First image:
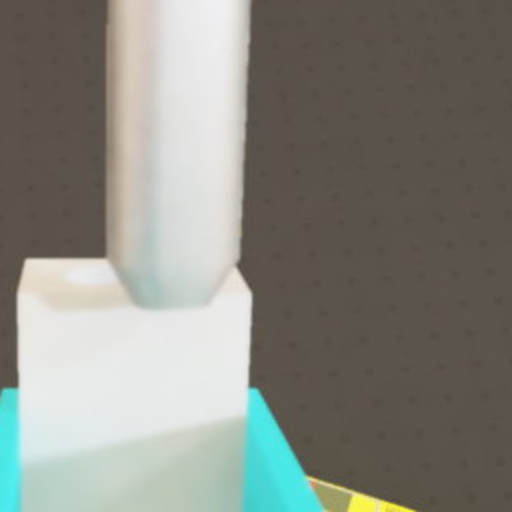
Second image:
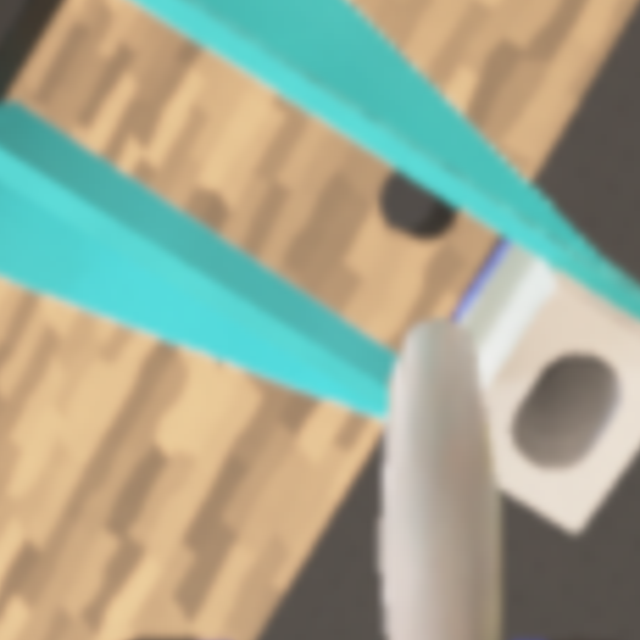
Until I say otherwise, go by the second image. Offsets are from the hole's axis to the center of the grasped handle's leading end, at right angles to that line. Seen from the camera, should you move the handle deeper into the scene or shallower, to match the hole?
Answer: Deeper

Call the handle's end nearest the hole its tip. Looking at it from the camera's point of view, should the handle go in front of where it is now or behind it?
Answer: behind

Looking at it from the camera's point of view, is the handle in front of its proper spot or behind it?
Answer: front

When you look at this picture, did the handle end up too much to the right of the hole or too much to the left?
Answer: left

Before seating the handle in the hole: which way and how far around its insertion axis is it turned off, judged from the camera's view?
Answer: counterclockwise 13.9°

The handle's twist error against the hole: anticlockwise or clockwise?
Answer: The twist error is anticlockwise.
